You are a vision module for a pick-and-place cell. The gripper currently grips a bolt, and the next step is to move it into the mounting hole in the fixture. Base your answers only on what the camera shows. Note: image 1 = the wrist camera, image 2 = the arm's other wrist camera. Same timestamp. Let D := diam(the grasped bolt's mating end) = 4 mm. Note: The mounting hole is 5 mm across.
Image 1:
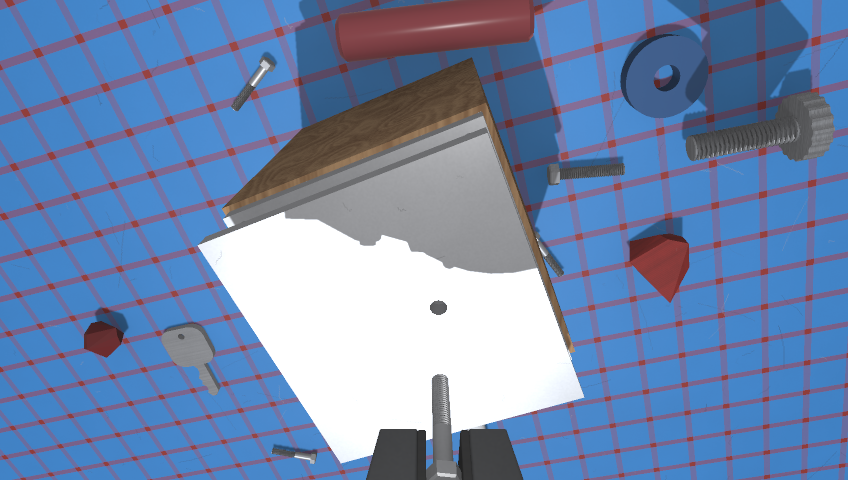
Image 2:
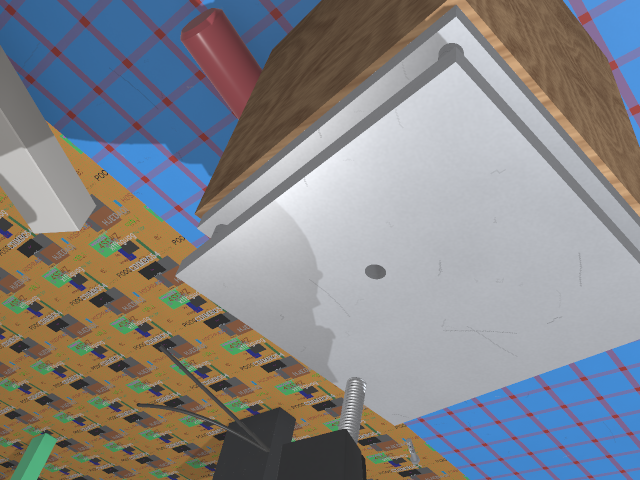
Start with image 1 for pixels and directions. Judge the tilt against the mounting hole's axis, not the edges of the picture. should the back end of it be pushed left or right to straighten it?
left

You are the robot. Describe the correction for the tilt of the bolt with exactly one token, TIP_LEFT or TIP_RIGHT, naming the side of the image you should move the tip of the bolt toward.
TIP_RIGHT

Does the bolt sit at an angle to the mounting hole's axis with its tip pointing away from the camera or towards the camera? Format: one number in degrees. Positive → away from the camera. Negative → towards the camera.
0
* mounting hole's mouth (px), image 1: x=438, y=307
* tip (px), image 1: x=439, y=380
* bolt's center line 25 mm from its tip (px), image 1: x=443, y=469
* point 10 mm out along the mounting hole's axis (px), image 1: x=437, y=328
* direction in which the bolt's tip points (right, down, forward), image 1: [0.00, -0.43, 0.90]
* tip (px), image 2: x=356, y=382
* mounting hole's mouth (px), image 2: x=375, y=271
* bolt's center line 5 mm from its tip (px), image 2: x=353, y=404
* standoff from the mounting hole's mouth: 30.7 mm
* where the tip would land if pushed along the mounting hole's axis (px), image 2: x=372, y=269
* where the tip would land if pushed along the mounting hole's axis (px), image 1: x=441, y=306

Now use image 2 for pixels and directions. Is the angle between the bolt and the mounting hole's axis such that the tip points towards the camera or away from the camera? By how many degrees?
away, 2°
